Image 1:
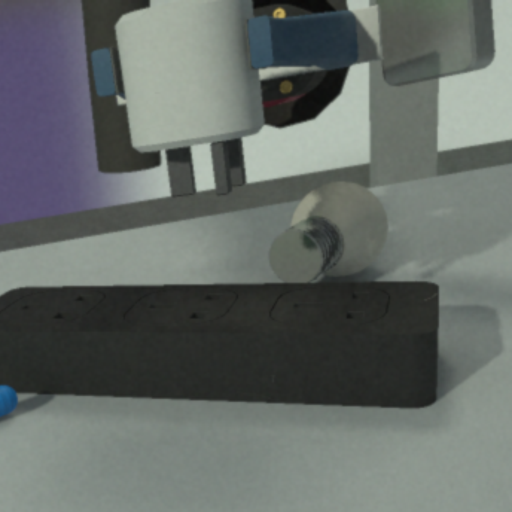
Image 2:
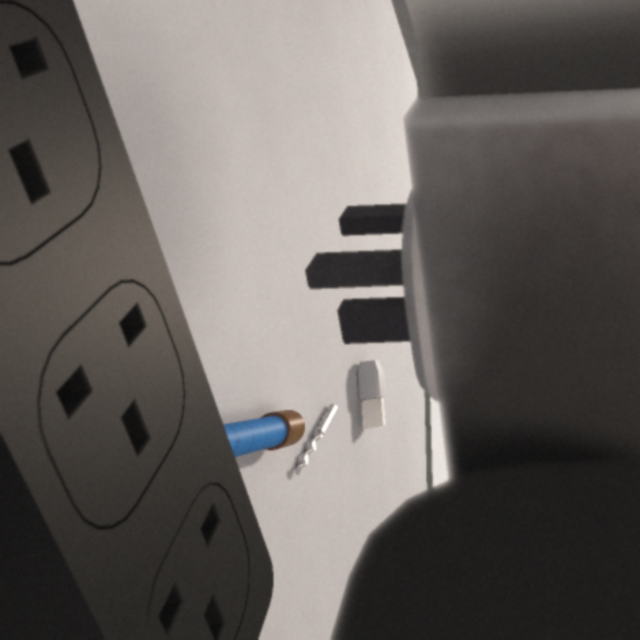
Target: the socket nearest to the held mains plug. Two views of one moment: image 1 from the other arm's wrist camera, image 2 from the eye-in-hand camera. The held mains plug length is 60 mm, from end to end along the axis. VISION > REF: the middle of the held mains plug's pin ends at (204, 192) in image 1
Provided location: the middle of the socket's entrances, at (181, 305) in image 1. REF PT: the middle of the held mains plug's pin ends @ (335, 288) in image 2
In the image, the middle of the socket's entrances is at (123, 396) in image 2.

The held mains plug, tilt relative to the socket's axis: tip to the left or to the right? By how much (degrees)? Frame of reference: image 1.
Right, 2.7 degrees
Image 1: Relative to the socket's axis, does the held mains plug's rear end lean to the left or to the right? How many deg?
Left, 2.7 degrees
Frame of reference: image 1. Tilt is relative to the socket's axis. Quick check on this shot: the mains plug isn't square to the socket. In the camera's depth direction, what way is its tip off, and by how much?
Toward the camera, 4.1°
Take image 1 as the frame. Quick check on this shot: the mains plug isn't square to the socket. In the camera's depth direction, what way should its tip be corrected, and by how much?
Away from the camera, 4.1°
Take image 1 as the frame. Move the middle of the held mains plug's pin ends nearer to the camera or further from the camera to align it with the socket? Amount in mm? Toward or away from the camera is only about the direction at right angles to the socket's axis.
Further, 10.5 mm
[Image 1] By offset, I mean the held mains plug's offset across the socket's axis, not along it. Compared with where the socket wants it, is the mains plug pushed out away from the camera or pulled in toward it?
Pulled in
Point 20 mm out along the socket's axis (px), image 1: (176, 253)
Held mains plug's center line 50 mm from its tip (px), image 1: (186, 39)
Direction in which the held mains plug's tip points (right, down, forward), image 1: [0.16, 0.95, 0.27]
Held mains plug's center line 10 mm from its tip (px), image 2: (387, 286)
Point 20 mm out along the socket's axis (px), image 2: (227, 383)
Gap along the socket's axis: 42.7 mm
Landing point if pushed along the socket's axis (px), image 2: (115, 315)
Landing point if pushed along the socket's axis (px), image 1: (213, 311)
